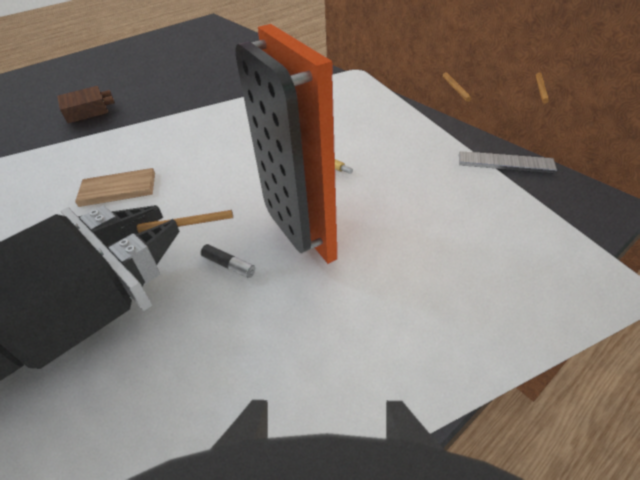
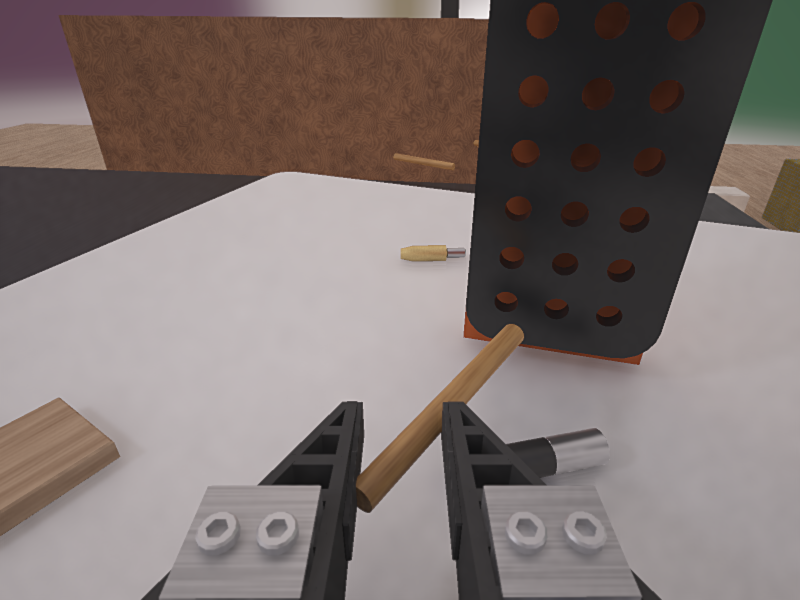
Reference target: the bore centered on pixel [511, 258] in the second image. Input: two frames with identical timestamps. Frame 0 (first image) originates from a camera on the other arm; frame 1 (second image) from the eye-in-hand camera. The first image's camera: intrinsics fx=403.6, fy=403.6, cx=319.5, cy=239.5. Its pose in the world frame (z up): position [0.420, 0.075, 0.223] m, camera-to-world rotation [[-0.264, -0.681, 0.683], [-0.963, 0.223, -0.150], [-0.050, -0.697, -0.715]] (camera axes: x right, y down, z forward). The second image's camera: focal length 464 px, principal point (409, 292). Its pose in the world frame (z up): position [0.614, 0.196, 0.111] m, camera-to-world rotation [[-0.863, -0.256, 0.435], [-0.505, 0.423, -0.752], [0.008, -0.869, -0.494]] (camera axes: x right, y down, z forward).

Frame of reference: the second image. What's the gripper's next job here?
Swing the held cylinder's back end 22 degrees right, pivoting on its tip. Shift the held cylinder 4 mm left and 9 mm towards the camera. Then guide it straight in.
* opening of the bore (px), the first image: (266, 185)
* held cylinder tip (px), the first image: (232, 213)
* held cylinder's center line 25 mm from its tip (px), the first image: (196, 219)
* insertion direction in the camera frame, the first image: [0.86, -0.40, 0.33]
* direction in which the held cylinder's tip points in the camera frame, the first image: [0.98, -0.16, 0.06]
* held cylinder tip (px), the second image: (513, 333)
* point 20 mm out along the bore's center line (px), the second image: (506, 286)
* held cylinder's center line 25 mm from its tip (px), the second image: (468, 382)
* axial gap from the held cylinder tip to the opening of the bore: 30 mm
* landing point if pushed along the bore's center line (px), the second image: (519, 284)
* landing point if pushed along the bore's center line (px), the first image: (270, 198)
